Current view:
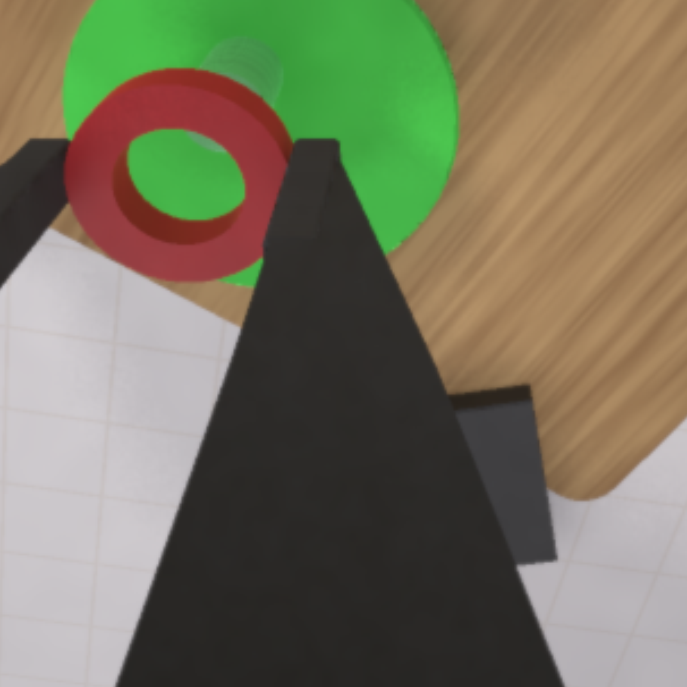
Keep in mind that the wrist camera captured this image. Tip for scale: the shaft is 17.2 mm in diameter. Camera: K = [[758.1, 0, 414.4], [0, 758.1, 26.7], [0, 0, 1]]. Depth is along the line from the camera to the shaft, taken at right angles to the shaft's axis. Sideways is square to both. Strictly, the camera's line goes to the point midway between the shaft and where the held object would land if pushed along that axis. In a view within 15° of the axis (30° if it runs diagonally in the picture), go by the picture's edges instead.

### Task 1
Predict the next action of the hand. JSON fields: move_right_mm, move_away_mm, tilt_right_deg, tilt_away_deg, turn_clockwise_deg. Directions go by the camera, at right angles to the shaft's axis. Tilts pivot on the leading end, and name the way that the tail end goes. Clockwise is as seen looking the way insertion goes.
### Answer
{"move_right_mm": 0.4, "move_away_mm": 1.2, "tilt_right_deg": 0, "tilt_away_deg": 0, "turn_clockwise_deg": 0}
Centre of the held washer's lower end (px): [191, 166]
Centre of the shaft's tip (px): [222, 112]
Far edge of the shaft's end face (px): [203, 147]
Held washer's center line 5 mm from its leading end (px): [182, 181]
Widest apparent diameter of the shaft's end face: 90 px
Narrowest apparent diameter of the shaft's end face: 79 px
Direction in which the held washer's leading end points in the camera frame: [0.00, -0.33, 0.94]
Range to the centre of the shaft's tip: 15.2 cm
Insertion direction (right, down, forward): [0.00, -0.33, 0.94]
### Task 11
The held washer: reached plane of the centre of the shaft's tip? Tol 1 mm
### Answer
No
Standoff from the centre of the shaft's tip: 23 mm
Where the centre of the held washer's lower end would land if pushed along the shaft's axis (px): [223, 107]
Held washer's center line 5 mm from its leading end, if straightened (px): [182, 181]
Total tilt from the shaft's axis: 0 degrees
